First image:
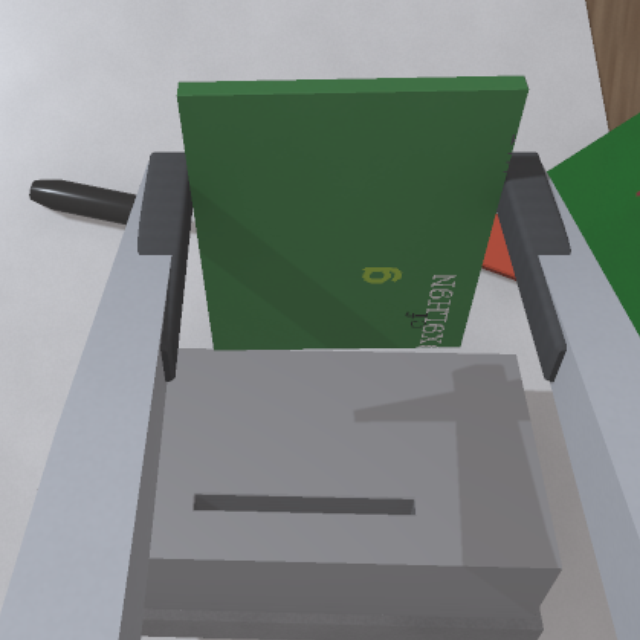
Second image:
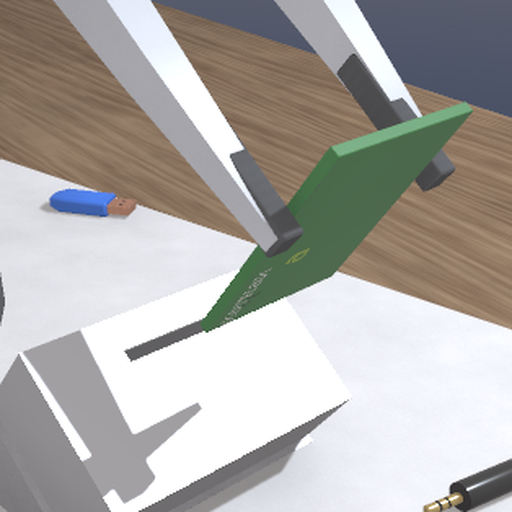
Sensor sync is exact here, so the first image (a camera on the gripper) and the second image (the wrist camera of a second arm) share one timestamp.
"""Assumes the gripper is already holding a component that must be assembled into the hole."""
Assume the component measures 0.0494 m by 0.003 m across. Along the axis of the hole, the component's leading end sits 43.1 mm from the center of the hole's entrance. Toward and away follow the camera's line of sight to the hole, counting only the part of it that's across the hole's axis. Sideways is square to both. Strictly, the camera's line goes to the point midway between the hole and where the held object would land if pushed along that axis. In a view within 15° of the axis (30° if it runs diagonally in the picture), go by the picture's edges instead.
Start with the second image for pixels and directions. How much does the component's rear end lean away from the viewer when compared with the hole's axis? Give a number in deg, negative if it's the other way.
1.7

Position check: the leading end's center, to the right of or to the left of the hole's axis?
Right

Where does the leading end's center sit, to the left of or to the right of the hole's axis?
Right

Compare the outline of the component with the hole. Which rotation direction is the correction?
Clockwise

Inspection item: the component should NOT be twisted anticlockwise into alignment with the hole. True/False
True

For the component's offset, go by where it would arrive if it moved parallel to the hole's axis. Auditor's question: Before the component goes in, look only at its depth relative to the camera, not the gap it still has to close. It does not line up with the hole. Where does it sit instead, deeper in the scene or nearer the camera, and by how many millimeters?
Nearer the camera, 10.2 mm

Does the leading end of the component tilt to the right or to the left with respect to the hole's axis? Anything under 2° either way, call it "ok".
Right

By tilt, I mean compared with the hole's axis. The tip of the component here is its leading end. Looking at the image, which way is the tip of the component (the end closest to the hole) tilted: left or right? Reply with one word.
right

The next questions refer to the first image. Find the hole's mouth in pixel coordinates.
(304, 503)

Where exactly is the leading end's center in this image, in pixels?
(336, 342)

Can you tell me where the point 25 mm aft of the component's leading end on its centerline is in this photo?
(340, 268)

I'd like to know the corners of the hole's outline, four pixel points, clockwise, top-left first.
(195, 493), (414, 498), (415, 514), (193, 509)

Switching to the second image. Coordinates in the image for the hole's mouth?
(192, 329)

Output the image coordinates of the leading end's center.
(269, 299)

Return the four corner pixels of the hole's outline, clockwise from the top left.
(124, 350), (247, 300), (253, 309), (131, 361)

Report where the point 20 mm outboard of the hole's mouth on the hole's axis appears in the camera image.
(220, 295)

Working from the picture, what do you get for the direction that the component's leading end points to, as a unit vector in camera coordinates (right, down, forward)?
[-0.39, 0.56, 0.73]

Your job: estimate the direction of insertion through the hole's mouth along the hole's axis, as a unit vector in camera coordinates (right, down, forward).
[-0.41, 0.51, 0.75]

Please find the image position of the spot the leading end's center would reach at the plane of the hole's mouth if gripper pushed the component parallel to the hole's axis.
(202, 373)

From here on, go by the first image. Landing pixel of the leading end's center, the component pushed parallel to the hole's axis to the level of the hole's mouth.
(328, 447)

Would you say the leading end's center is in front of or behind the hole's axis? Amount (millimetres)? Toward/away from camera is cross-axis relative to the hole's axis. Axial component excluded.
14.1 mm behind
